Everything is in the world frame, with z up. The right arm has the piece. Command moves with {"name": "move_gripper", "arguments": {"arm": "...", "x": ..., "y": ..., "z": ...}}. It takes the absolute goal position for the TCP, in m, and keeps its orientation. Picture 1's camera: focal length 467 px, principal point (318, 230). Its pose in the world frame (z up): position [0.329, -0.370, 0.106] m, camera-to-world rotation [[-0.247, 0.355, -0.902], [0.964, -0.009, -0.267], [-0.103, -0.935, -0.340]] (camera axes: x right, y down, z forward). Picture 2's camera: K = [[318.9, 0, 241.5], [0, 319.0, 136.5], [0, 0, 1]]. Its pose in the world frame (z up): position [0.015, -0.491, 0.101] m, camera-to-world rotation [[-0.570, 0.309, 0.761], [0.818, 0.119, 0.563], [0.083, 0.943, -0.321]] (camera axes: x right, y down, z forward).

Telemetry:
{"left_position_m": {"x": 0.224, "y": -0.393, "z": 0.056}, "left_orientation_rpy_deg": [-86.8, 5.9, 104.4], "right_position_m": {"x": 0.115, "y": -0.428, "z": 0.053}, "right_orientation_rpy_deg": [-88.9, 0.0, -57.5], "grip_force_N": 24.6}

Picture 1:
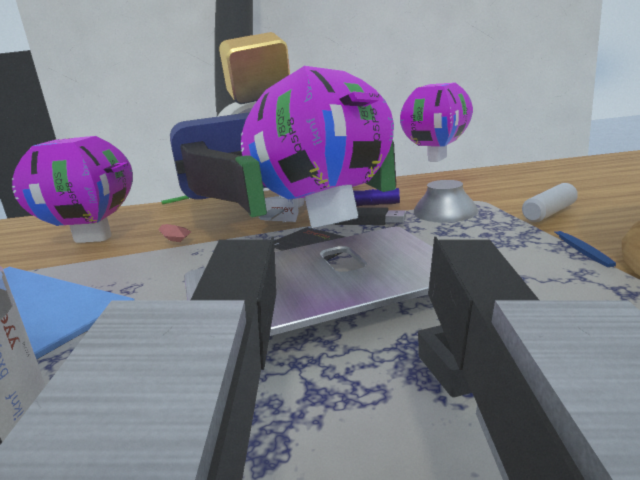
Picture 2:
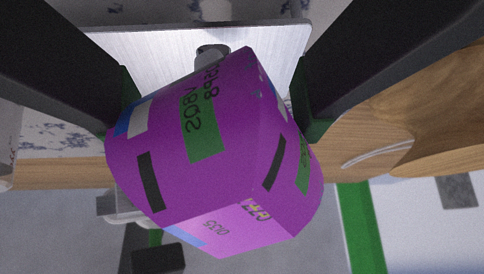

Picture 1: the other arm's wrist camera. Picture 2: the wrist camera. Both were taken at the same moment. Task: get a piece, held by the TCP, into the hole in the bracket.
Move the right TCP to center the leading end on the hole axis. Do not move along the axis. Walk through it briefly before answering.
Now at {"x": 0.115, "y": -0.428, "z": 0.053}
Move by {"x": 0.012, "y": 0.006, "z": 0.000}
x: 0.115 + 0.012 = 0.127
y: -0.428 + 0.006 = -0.422
z: 0.053 + 0.000 = 0.053
Answer: {"name": "move_gripper", "arguments": {"arm": "right", "x": 0.127, "y": -0.422, "z": 0.053}}
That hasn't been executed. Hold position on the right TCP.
{"name": "move_gripper", "arguments": {"arm": "right", "x": 0.115, "y": -0.428, "z": 0.053}}
